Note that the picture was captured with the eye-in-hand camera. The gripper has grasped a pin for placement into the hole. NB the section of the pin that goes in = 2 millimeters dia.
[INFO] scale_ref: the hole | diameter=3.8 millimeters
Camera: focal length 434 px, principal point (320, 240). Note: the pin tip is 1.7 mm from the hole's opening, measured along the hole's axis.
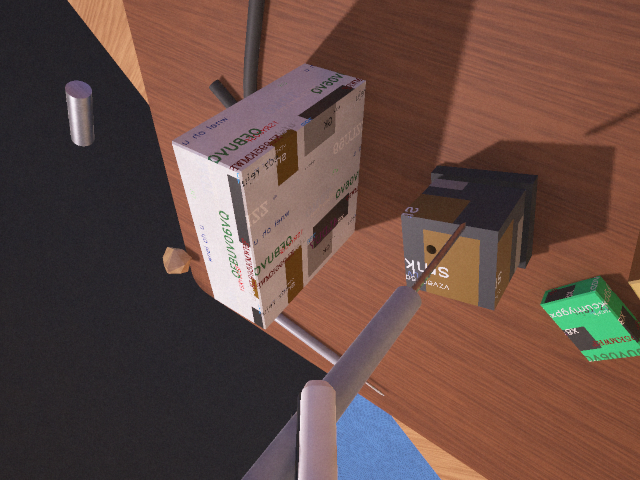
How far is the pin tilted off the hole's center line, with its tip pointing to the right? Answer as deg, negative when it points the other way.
0

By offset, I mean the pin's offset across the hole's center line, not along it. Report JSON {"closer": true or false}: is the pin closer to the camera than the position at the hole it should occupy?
{"closer": true}

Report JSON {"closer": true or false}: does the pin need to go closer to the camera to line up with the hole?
{"closer": false}

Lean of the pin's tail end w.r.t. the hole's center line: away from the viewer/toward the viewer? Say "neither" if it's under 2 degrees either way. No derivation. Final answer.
neither

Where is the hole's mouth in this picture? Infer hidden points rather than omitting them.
(431, 249)

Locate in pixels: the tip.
(465, 222)

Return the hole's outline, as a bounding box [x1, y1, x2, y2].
[426, 245, 436, 254]

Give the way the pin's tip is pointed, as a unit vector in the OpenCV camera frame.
[0.58, -0.50, 0.64]

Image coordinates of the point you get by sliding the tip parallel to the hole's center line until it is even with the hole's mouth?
(467, 219)
